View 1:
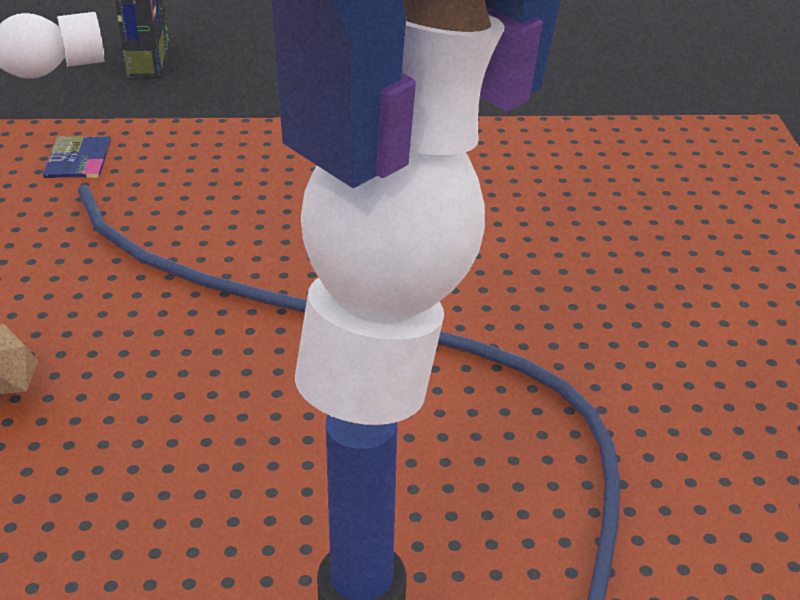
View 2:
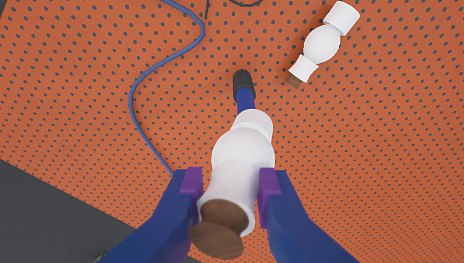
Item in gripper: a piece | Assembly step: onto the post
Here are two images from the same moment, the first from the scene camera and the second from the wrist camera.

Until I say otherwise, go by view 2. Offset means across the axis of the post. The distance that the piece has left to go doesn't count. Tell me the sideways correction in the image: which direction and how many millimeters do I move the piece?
Left, 2.9 mm
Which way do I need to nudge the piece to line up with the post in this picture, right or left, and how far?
Left, 2.9 mm
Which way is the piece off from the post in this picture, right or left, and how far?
Right, 2.9 mm
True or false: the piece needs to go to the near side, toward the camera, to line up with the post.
False
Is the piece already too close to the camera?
Yes
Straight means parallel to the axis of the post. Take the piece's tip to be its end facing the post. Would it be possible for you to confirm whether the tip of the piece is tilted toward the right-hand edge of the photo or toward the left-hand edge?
It is tilted toward the right-hand edge.
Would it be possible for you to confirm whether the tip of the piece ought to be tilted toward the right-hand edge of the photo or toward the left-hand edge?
It ought to be tilted toward the left-hand edge.
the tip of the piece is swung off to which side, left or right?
right
